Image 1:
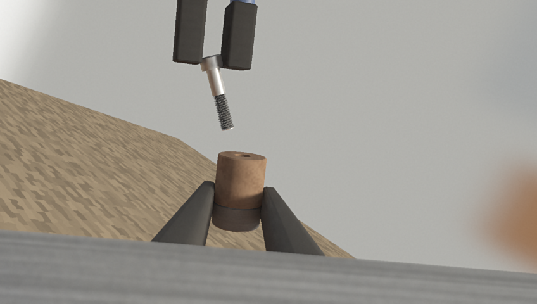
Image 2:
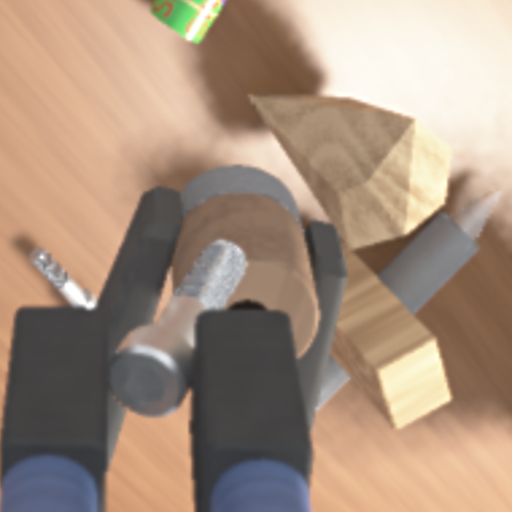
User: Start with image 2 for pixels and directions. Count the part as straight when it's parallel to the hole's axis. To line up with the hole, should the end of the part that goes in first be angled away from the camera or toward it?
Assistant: toward
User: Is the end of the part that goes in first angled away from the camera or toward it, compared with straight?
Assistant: away
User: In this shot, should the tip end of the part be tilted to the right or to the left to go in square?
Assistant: It should be tilted to the left.
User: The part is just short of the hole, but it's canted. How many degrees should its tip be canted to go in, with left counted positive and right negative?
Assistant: +19°
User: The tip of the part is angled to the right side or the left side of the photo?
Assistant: It is angled to the right side.
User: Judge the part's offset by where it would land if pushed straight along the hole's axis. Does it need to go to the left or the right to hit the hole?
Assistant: right
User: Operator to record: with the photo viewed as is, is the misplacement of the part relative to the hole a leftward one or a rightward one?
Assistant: Leftward
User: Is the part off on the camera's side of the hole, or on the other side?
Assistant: the camera's side
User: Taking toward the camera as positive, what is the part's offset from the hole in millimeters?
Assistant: 12.2 mm
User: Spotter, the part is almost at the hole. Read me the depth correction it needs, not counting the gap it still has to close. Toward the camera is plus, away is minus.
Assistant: -12.2 mm
